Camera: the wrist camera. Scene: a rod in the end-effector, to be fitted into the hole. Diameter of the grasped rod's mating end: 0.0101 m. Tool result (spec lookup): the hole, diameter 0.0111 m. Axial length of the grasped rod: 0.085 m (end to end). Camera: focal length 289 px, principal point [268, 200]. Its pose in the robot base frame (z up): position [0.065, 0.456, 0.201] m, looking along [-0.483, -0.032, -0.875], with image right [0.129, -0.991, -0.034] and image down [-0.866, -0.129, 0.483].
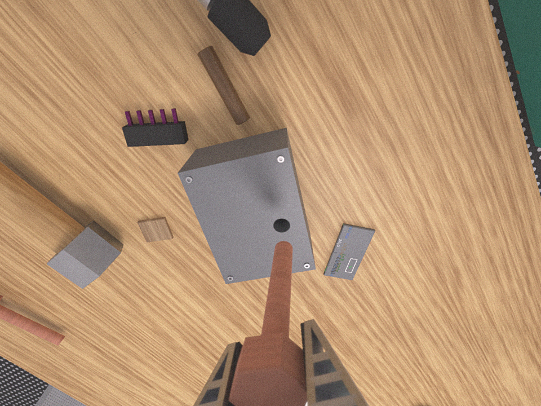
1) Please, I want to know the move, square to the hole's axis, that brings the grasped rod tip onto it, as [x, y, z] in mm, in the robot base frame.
[-3.8, 0.5, 0.0]

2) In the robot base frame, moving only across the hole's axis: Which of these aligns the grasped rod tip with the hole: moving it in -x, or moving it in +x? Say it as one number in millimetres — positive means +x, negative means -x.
-3.8

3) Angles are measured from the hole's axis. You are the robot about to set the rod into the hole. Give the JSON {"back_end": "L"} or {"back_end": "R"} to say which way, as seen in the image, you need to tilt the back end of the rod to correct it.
{"back_end": "R"}

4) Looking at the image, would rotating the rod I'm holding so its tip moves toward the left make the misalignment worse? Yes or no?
No

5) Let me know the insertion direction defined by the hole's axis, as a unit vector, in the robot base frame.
[0.00, 0.00, -1.00]

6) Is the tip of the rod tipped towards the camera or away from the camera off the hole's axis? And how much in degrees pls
Away, 9°

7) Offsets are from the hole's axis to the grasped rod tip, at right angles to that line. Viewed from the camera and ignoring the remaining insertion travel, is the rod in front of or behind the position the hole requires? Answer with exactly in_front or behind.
in_front

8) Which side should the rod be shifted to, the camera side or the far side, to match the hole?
The far side, 3.7 mm.

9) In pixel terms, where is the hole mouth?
[281, 225]

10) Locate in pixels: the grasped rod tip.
[283, 248]

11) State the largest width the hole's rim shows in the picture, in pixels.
17 px

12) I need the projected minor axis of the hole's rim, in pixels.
14 px

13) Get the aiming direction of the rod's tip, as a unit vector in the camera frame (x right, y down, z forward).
[0.10, -0.35, 0.93]

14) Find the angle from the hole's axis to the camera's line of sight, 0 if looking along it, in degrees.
34°

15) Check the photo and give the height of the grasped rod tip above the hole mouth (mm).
28.7 mm

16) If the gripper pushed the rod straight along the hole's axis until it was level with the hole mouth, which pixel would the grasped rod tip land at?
[283, 220]
